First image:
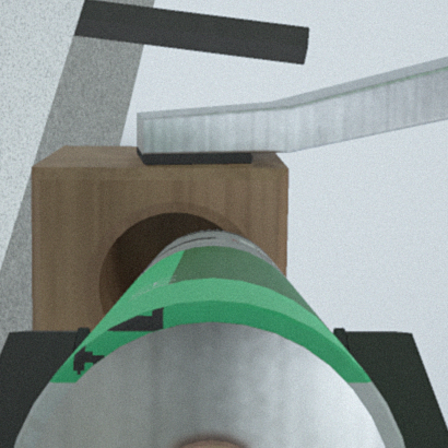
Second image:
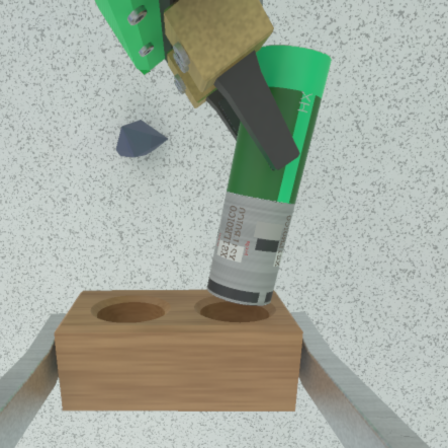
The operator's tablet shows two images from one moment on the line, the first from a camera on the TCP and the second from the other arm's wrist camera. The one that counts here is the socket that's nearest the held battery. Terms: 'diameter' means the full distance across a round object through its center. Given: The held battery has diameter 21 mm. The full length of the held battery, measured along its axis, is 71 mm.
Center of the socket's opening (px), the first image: (174, 290)
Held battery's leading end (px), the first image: (212, 302)
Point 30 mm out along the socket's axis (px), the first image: (166, 373)
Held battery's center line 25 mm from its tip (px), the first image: (212, 336)
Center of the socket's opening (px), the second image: (234, 307)
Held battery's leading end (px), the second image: (238, 295)
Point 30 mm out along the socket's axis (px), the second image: (238, 219)
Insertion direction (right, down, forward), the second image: [0.02, 0.94, 0.34]
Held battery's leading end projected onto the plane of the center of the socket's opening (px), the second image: (237, 313)
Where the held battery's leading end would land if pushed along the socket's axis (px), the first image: (211, 289)
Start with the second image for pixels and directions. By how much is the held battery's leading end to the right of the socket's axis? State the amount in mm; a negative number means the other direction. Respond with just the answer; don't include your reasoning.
1
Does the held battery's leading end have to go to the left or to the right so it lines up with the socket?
Left
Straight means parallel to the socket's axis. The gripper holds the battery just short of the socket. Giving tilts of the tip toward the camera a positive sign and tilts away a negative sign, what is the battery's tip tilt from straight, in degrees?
+3°
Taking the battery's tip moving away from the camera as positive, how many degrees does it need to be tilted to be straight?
3°
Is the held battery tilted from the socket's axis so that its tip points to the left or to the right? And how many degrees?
10° left
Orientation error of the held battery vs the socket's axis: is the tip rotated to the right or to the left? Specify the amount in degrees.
10° left
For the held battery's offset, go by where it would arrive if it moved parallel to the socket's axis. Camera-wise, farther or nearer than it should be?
Nearer
